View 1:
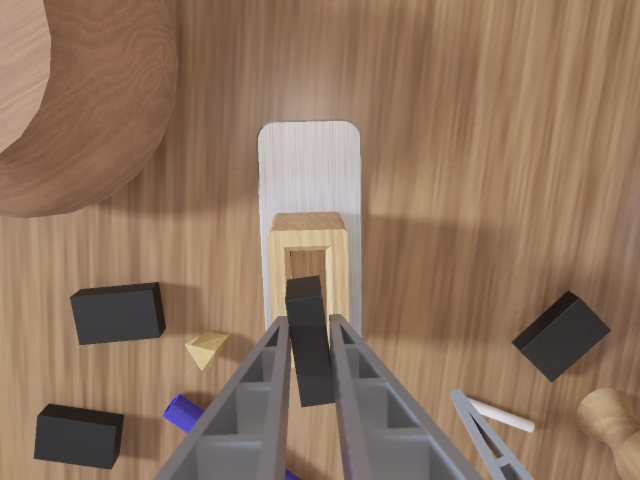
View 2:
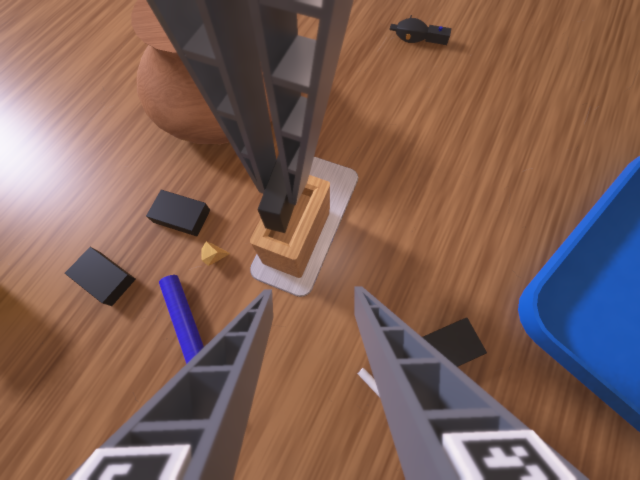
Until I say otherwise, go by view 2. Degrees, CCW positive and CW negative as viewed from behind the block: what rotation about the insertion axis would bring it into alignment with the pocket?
-6.2°
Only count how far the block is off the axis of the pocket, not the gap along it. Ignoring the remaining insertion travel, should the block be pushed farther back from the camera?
Yes.
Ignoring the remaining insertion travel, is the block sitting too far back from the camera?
No.
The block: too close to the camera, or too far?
Too close
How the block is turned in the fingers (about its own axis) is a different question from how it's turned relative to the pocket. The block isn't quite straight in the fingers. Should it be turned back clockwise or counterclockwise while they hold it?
It should be turned back clockwise, 6.2 degrees.
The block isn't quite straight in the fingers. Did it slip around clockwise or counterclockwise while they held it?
It slipped around counterclockwise, 6.2 degrees.
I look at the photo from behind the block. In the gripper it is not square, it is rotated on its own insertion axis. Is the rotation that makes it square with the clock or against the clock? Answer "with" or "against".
with
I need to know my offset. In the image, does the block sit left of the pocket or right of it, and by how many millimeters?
Left of it, 1.8 mm
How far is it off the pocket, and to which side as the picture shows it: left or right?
1.8 mm to the left
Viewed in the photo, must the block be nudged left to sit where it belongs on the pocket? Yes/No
No
